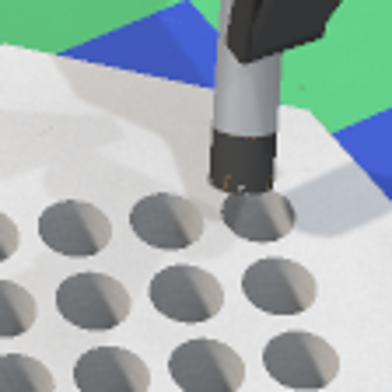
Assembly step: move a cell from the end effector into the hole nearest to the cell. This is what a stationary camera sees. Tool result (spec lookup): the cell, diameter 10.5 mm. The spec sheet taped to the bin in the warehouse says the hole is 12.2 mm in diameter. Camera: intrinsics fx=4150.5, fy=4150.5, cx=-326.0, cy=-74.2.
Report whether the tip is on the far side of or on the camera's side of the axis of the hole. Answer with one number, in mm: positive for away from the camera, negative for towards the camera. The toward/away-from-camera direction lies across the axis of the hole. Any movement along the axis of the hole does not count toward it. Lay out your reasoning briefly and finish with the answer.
Tip at (240,185), hole at (258,214)
Gap along the axis ≈ 9.2 mm
Pushed straight in, it lands at (233,222)
Its miss has a component of 13.2 px towards the camera
Scale that way ≈ 4.58 px/mm
Offset = 13.2 / 4.58 = 2.9 mm
Answer: -2.9
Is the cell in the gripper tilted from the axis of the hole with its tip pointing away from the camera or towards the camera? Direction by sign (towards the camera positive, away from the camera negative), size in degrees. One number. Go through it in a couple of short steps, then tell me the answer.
If it were straight, the cell would be seen about 42° from end-on
It's seen about 72° from end-on
Its rear end leans 72 - 42 = 30° away from the camera, so its tip points towards the camera
Answer: 30
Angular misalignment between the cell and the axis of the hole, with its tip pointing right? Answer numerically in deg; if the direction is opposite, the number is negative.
7
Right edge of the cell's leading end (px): (272,188)
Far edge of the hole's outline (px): (263,187)
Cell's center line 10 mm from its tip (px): (244,127)
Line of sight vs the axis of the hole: 41°
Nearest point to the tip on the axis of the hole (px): (265,177)
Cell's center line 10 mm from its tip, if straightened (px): (248,145)
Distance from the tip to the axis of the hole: 4.7 mm
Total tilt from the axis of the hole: 31°
